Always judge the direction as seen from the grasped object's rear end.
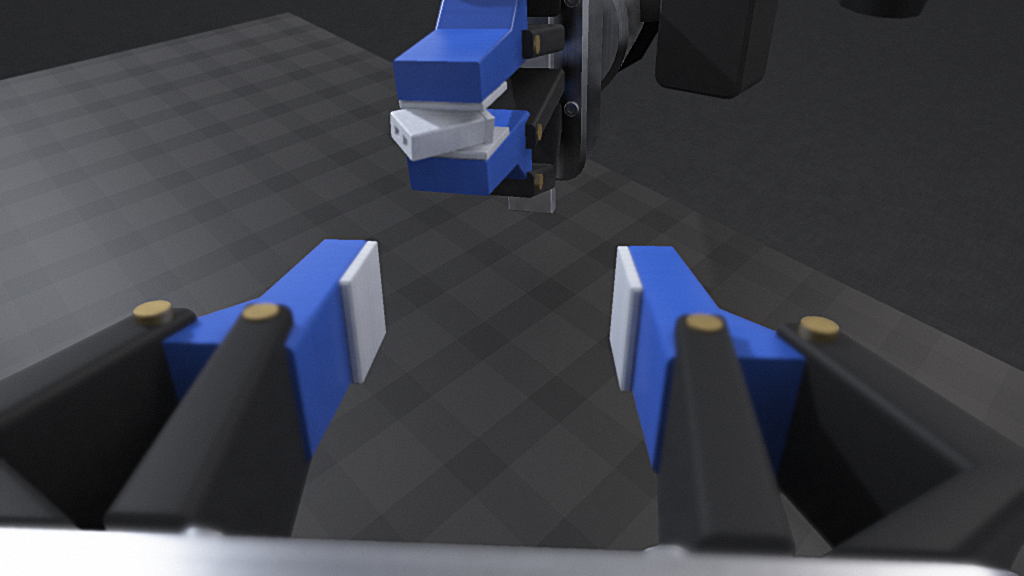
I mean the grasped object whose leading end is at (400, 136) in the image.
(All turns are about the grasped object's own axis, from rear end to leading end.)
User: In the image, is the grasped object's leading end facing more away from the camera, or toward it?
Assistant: Toward
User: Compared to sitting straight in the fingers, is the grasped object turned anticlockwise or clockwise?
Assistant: Anticlockwise
